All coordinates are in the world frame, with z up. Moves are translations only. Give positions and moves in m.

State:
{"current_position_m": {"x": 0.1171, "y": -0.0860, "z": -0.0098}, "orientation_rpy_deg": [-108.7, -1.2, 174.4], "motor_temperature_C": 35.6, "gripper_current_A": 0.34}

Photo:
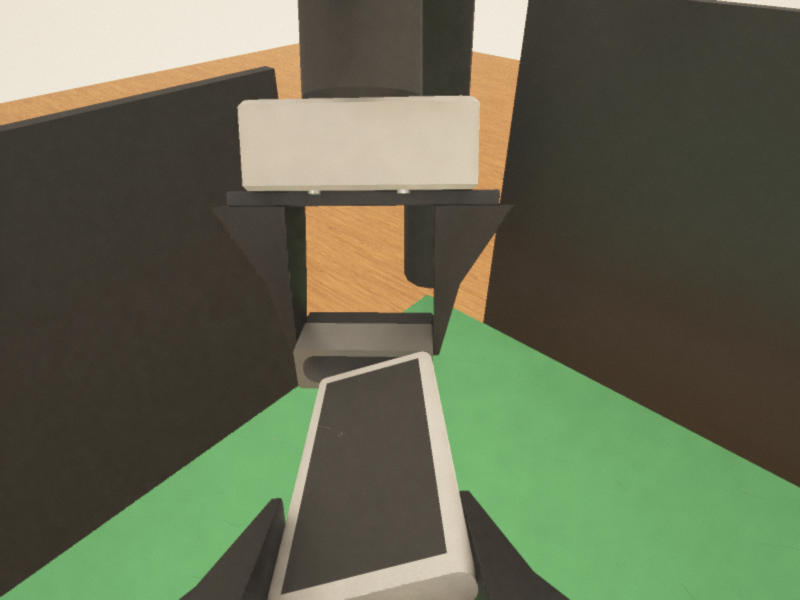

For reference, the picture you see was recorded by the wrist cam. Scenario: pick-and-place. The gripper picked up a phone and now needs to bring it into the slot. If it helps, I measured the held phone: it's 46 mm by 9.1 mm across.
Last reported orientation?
[-108.7, -1.2, 174.4]
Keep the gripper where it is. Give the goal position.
{"x": 0.1171, "y": -0.0860, "z": -0.0098}
